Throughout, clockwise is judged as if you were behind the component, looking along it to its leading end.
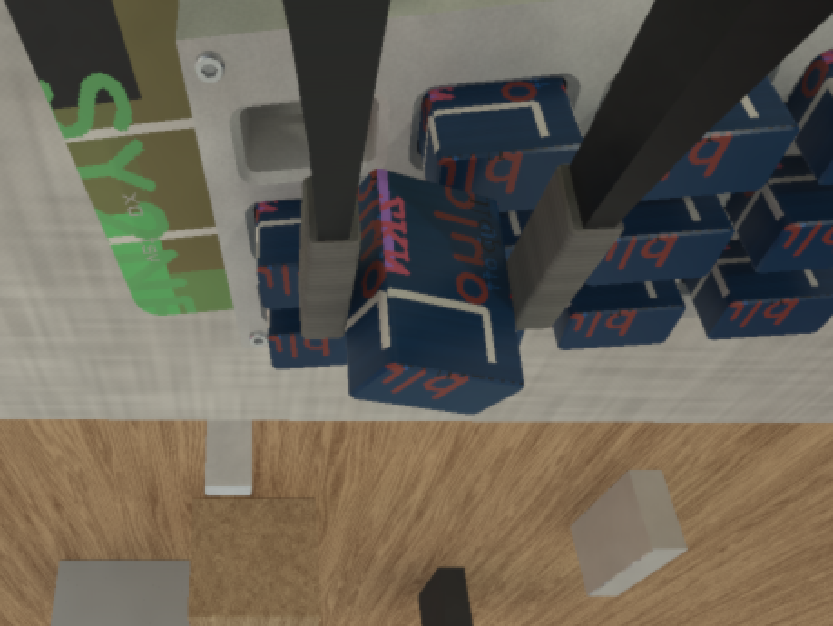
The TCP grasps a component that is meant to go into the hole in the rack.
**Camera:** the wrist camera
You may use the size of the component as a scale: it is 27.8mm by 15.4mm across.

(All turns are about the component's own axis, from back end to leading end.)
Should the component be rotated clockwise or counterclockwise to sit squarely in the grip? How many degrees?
Counterclockwise, 23°
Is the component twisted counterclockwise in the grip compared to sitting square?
No
